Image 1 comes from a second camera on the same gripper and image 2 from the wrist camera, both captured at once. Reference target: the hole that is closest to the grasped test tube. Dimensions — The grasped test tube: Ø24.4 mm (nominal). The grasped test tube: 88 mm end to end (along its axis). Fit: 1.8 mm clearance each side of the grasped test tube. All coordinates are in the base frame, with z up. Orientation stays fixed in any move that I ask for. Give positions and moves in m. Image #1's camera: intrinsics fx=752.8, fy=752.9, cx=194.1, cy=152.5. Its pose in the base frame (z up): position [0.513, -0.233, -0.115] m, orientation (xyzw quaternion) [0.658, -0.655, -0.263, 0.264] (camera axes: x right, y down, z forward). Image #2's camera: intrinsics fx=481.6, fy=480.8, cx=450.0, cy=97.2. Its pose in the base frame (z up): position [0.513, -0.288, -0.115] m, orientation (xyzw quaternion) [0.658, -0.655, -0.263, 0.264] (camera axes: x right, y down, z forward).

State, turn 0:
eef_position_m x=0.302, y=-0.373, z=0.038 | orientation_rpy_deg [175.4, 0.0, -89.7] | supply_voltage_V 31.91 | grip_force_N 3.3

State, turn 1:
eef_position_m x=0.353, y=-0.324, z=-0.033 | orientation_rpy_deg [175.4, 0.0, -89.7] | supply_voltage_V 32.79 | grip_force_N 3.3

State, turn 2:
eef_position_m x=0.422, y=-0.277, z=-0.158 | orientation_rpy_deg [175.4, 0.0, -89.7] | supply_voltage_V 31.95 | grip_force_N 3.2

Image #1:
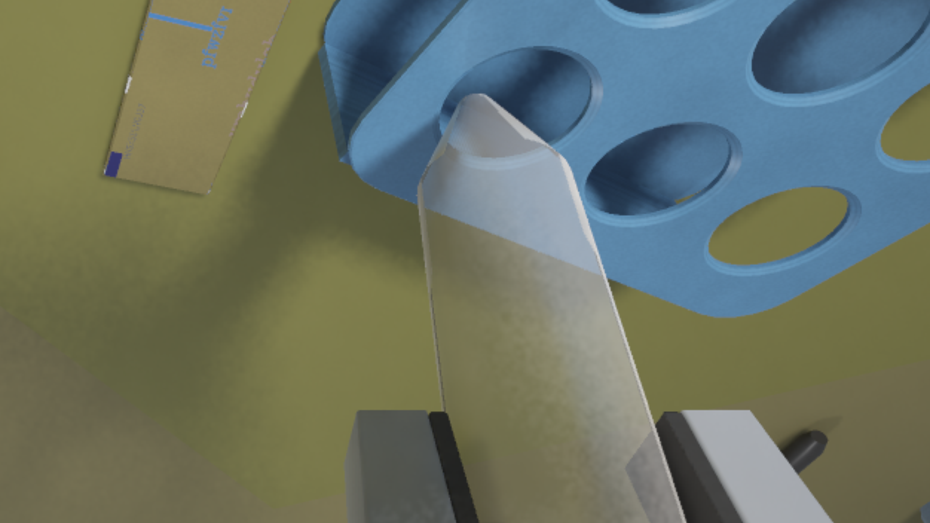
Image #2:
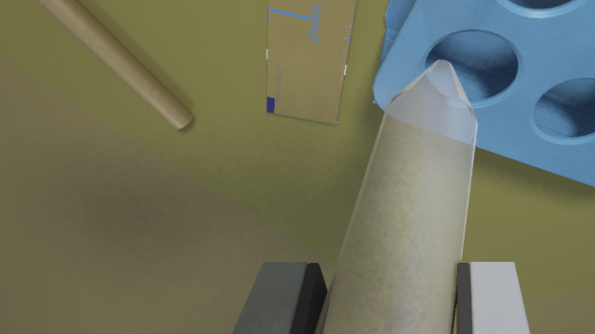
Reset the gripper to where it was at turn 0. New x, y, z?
x=0.302, y=-0.373, z=0.038
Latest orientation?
[175.4, 0.0, -89.7]
